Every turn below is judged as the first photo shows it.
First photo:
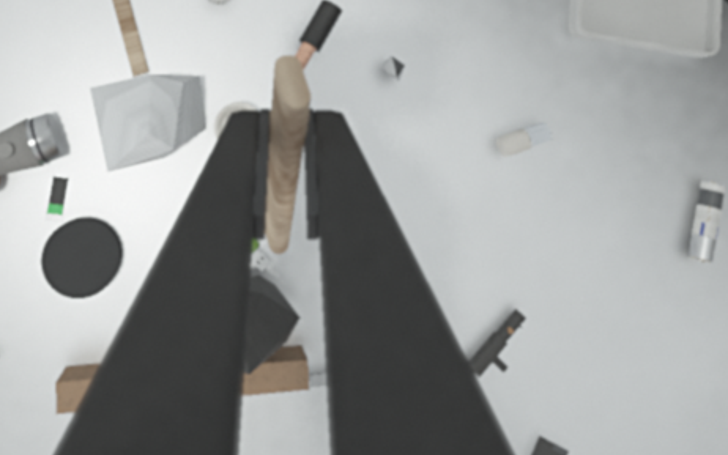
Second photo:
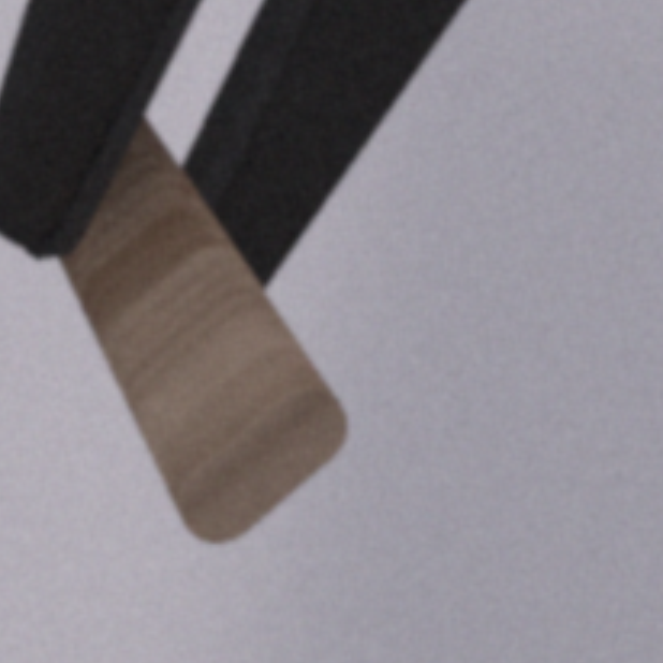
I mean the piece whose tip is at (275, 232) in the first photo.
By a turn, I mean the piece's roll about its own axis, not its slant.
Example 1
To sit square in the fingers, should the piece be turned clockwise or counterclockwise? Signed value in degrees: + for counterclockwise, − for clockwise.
-15
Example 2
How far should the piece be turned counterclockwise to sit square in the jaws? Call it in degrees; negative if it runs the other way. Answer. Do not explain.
-15
